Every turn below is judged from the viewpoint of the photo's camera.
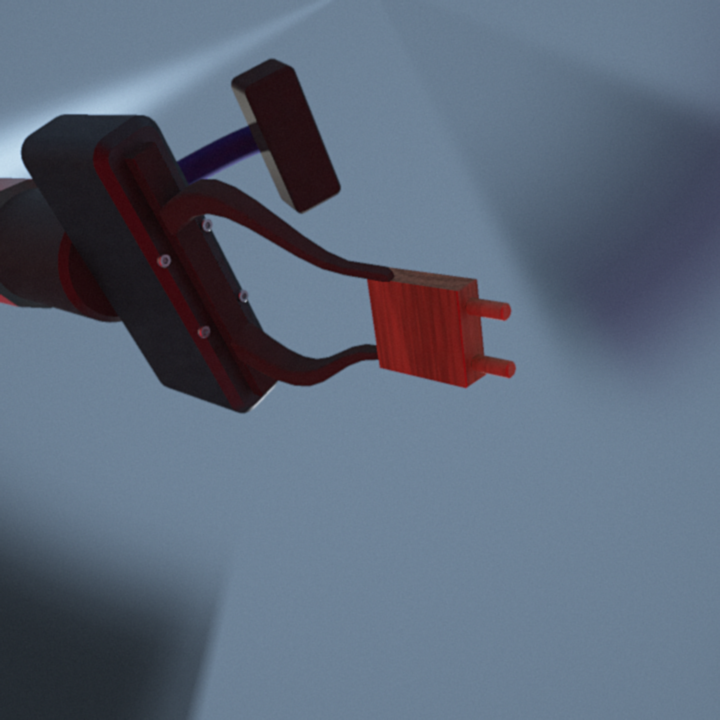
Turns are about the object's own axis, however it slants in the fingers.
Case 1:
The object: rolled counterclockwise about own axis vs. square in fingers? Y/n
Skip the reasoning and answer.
no
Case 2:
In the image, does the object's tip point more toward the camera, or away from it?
toward
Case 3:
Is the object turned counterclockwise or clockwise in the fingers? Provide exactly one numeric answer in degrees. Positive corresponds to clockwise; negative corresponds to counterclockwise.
18.1
